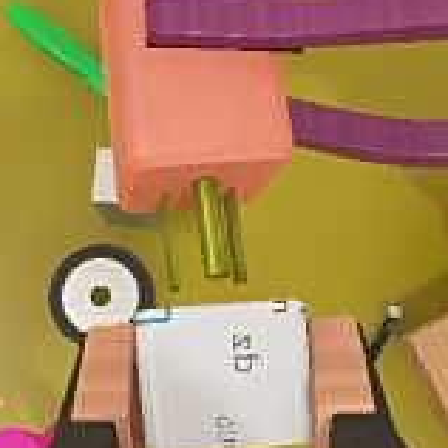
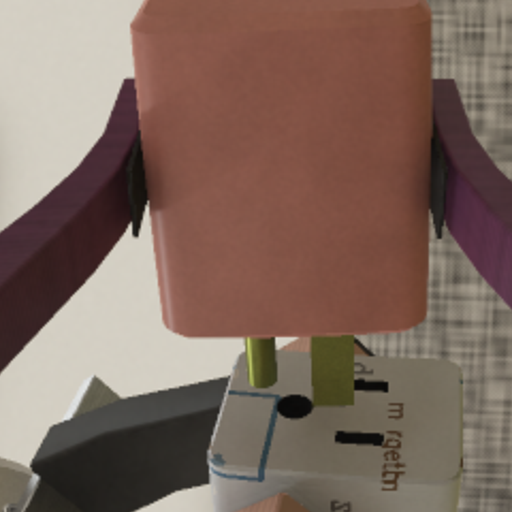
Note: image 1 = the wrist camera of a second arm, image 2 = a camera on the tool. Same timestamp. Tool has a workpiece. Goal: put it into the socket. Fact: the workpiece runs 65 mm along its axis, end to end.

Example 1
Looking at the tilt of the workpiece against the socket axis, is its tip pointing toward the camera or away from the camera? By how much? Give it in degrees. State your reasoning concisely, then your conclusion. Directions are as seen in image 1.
Tip at (212, 282)
30 mm back along its center line: (193, 131)
If it were straight, that would be at (200, 131)
The difference has a component of 1.5 px toward the camera
At about 1.72 px/mm, that's 1.5 / 1.72 = 0.9 mm
Its rear end leans asin(0.9 / 30) = 2° that way, so its tip points away from the camera
=> Away, 2°

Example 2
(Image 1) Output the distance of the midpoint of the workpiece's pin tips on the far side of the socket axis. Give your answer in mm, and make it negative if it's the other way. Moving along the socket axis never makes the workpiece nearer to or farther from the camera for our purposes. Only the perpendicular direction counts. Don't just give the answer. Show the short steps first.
Image 1: tip at (212, 282), socket at (215, 315)
Image 2: tip at (299, 380), socket at (330, 409)
Let g be the gap along the axis, d the offset away from image 1's camera, and s the offset to the right in image 1
s ≈ 0.0 mm
In image 1 it looks 6.2 mm out along the axis: 0.99 g - 0.12 d = 6.2
In image 2 it looks -4.9 mm across the axis (right is positive): 0.99 d - 0.14 s = -4.9
Solving: g = 5.7 mm, d = -4.9 mm
=> -4.9

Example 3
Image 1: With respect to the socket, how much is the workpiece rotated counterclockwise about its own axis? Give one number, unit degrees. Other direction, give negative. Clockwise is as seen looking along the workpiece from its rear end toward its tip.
8

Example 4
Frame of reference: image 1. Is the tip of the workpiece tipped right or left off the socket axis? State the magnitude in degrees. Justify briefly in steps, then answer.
Tip at (212, 282)
30 mm back along its center line: (193, 131)
If it were straight, that would be at (200, 131)
The difference has a component of 7.1 px left
At about 5.19 px/mm, that's 7.1 / 5.19 = 1.4 mm
Its rear end leans asin(1.4 / 30) = 3° that way, so its tip points right
=> Right, 3°
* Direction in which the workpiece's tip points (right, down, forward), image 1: [0.13, 0.99, 0.01]
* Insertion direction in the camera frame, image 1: [0.09, 1.00, -0.02]
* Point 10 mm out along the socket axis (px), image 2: (331, 363)
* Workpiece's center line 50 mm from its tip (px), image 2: (286, 89)
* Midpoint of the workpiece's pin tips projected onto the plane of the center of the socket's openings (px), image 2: (300, 405)
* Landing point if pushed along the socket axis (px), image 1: (215, 312)

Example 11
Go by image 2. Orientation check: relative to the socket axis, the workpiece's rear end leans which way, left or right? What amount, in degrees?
Left, 1°
